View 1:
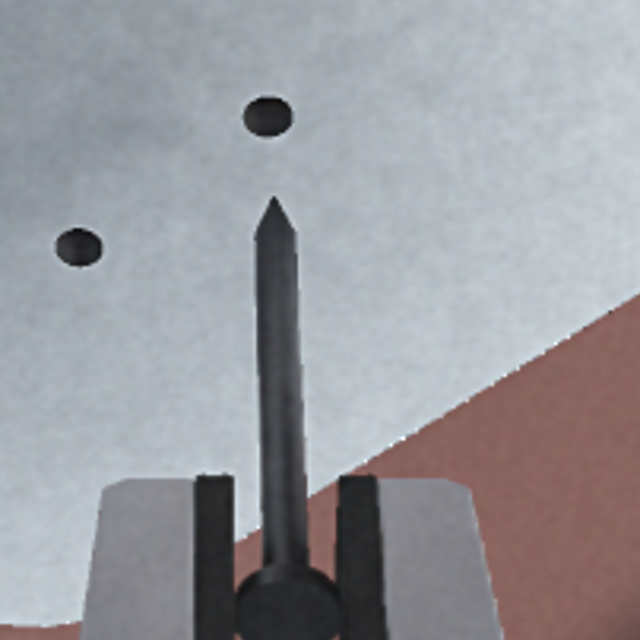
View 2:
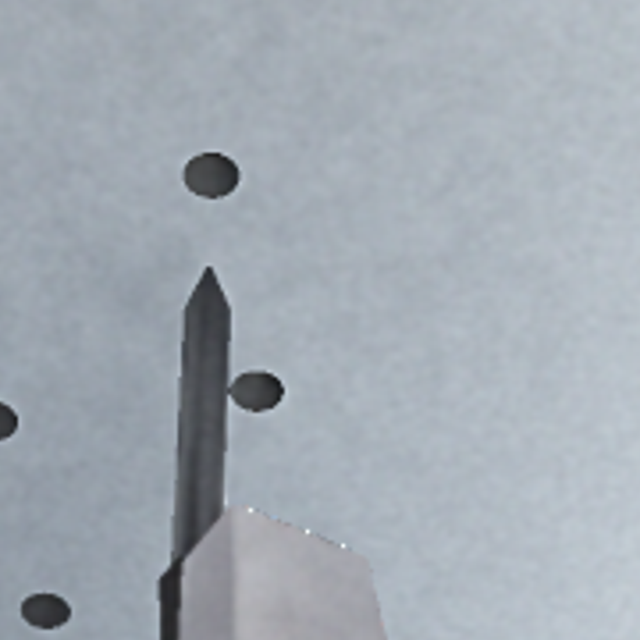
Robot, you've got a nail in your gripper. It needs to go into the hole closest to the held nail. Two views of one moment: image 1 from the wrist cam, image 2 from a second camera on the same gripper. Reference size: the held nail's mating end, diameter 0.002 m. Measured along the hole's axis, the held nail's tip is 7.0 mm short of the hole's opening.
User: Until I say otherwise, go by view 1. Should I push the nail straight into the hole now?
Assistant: Yes. It's lined up and straight, so slide it straight in.
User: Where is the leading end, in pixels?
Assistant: x=273, y=199
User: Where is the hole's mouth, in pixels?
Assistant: x=268, y=117
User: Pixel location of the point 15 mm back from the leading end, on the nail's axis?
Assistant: x=280, y=398
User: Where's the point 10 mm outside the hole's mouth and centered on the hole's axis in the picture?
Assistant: x=272, y=236
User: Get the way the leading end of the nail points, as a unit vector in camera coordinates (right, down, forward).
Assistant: [0.00, -0.61, 0.79]
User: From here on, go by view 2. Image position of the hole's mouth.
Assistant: x=211, y=175
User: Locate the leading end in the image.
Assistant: x=209, y=268
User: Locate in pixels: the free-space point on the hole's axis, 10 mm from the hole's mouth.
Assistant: x=205, y=314
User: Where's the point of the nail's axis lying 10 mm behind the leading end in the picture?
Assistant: x=202, y=418
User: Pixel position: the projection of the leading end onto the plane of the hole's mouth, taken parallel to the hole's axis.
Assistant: x=213, y=173
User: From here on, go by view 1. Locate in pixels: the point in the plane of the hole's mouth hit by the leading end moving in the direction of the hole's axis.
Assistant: x=271, y=117
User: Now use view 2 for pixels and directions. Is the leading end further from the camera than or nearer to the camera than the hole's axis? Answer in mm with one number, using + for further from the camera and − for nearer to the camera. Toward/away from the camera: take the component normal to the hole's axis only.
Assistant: 0
